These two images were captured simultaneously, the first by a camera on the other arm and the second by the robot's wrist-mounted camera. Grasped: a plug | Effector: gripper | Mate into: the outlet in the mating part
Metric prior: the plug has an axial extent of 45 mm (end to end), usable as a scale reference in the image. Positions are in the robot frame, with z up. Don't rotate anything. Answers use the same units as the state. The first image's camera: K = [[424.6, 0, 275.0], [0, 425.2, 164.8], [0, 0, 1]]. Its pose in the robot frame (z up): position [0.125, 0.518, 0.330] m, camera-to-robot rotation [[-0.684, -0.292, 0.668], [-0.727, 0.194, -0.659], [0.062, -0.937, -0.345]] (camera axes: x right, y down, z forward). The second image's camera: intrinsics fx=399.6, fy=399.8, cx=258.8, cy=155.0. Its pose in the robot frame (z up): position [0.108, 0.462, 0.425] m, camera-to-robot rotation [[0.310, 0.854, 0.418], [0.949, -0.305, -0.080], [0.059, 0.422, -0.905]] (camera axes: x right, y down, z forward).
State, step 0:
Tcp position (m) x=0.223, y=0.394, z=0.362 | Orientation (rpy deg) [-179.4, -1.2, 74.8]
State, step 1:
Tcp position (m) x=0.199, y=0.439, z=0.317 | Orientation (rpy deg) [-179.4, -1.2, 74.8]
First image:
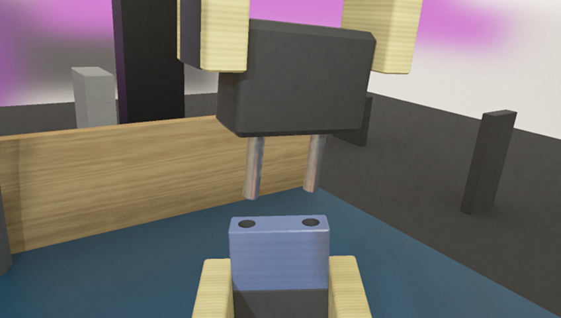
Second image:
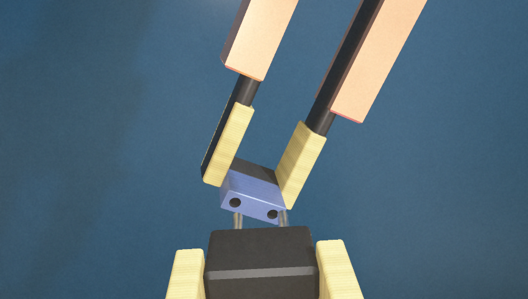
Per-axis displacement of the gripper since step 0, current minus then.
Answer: x=-0.024, y=0.045, z=-0.045
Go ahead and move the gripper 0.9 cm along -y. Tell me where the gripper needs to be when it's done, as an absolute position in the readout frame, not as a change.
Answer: x=0.199, y=0.430, z=0.317
